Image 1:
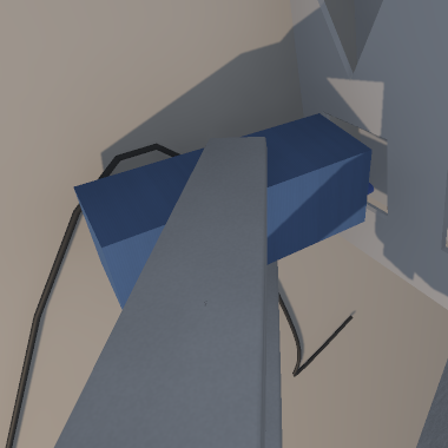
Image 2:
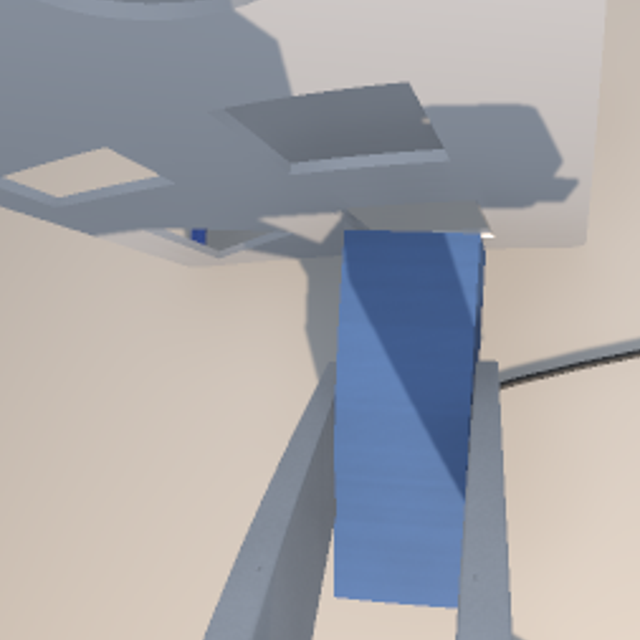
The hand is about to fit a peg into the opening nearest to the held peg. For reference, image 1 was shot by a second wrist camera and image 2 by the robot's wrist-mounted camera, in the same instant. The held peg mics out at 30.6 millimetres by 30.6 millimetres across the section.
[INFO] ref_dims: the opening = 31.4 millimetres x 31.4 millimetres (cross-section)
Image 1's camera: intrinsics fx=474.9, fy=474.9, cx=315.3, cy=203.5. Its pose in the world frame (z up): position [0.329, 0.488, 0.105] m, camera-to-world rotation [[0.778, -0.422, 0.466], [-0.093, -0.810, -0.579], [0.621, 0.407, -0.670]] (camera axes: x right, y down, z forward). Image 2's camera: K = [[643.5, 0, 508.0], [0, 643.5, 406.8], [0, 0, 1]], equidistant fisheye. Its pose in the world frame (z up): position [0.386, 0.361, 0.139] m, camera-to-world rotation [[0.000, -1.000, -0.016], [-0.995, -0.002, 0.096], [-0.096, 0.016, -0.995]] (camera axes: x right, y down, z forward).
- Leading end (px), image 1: [342, 167]
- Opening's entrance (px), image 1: [354, 165]
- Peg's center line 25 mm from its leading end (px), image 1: [283, 188]
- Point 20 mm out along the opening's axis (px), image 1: [312, 187]
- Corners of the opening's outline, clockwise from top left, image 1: [324, 114], [384, 141], [385, 217], [330, 184]
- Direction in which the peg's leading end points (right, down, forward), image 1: [0.83, -0.33, 0.45]
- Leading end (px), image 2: [420, 241]
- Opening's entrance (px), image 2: [418, 224]
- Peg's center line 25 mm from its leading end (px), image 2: [414, 343]
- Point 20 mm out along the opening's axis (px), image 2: [417, 305]
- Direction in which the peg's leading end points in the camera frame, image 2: [0.06, -0.99, -0.10]
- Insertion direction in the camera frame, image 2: [0.00, -1.00, -0.02]
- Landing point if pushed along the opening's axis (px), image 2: [421, 226]
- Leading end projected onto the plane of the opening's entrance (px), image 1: [349, 163]
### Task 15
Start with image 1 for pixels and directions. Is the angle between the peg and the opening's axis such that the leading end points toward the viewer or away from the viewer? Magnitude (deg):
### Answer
1 degree toward
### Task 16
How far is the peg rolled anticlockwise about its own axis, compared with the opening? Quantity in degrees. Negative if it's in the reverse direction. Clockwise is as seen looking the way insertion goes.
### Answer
-5
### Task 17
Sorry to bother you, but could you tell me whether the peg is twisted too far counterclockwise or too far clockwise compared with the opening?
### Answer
Clockwise
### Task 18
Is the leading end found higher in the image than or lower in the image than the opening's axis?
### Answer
Higher
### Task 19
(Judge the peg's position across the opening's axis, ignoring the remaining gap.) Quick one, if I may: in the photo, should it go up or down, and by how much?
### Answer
Down, 1.6 mm
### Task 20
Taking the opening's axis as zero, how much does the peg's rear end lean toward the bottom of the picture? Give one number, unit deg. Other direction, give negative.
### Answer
-6
